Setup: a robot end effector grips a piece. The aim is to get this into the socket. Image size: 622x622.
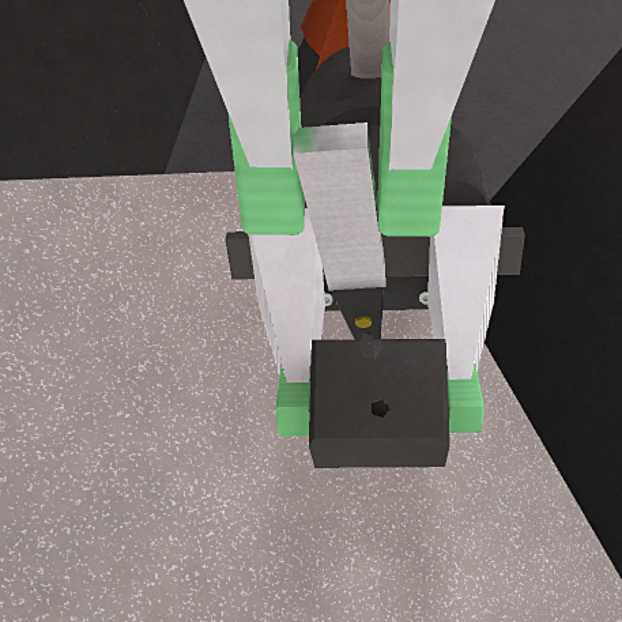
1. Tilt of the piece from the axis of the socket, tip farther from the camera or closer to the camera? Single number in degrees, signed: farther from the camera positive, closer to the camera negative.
0

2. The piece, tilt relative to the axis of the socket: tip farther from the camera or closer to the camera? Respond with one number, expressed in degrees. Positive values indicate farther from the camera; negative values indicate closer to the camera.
0

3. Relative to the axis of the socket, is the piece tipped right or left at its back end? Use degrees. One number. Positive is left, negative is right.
4

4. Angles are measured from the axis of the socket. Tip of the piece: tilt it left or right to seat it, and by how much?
Left by 4°

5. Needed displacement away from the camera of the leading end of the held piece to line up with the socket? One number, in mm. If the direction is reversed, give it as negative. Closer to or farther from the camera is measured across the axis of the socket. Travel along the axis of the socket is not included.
-1.3
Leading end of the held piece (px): [370, 350]
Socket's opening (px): [379, 408]
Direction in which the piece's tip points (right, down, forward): [0.07, 0.31, 0.95]
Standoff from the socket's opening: 24.9 mm
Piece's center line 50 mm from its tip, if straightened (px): [362, 165]
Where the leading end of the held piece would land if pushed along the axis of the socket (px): [373, 403]
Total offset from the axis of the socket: 1.9 mm
